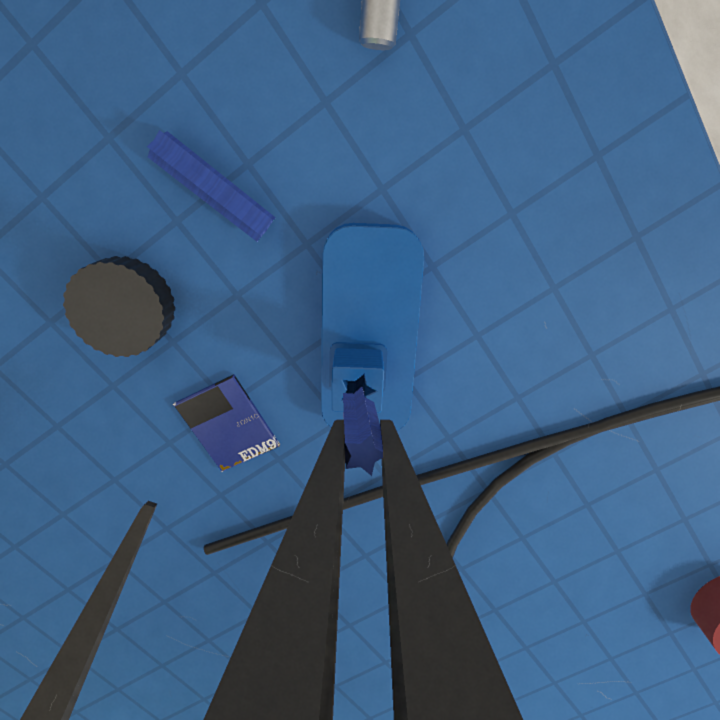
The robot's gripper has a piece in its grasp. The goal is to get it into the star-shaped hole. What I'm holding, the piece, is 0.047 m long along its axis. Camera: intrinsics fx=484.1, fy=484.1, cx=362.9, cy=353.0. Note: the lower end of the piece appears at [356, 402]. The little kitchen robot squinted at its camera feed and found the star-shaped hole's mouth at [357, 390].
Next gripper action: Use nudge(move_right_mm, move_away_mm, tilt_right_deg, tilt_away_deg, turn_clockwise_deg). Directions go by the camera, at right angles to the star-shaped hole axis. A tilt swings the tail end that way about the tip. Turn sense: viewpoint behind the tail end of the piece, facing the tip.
nudge(0.1, -0.7, -3, 11, 2)

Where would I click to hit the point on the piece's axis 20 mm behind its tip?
[359, 421]

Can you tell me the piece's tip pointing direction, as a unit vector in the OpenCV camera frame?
[-0.05, -0.19, 0.98]

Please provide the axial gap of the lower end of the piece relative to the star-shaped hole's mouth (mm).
7.9

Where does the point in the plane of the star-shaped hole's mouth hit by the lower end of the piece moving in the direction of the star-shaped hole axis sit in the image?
[357, 392]

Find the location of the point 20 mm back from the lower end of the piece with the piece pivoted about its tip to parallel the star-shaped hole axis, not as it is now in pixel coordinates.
[356, 431]
